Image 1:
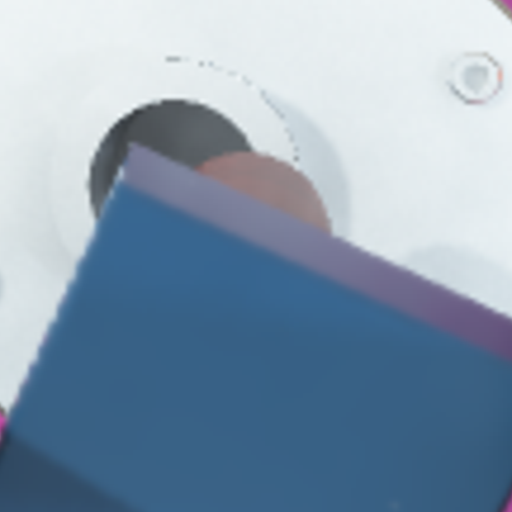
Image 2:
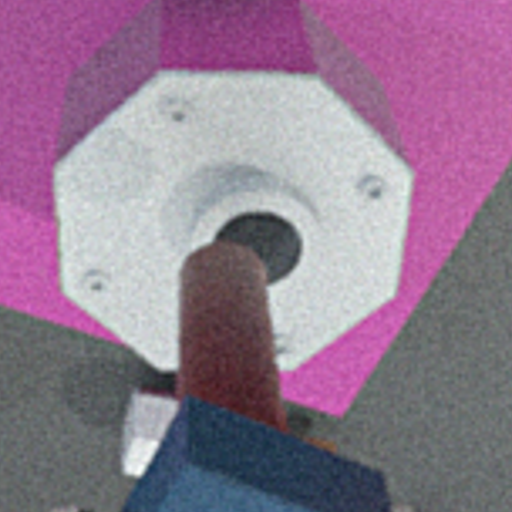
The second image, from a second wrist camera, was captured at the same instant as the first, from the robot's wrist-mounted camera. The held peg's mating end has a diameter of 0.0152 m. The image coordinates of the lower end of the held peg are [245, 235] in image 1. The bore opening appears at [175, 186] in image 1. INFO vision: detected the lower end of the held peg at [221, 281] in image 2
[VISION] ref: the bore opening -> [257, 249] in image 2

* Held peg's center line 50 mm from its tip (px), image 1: [242, 380]
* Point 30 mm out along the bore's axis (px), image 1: [157, 207]
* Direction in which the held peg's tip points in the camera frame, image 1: [0.00, -0.21, 0.98]
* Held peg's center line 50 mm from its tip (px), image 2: [233, 456]
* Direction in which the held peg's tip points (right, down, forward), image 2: [0.00, -0.59, 0.81]
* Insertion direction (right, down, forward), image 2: [-0.01, -0.68, 0.74]
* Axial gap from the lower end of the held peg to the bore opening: 1.5 cm
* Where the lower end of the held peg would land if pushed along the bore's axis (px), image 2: [218, 233]
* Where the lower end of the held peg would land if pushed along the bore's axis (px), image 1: [247, 222]
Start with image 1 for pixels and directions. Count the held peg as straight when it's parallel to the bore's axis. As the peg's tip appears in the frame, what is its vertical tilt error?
Tip tilted up
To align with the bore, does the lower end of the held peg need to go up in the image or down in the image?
Up
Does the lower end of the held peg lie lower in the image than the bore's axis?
Yes
